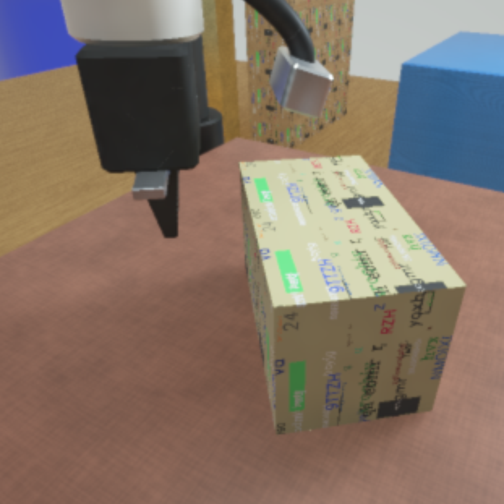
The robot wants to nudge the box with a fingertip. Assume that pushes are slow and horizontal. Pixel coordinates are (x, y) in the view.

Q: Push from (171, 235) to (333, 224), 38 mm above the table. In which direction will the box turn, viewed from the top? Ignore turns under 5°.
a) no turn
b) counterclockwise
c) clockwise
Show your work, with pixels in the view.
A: In the view, it goes mostly right.
The center of mass is at (324, 272).
The push's line passes above the center of mass.
Pushing right, above the center of mass, turns it clockwise.
Answer: c
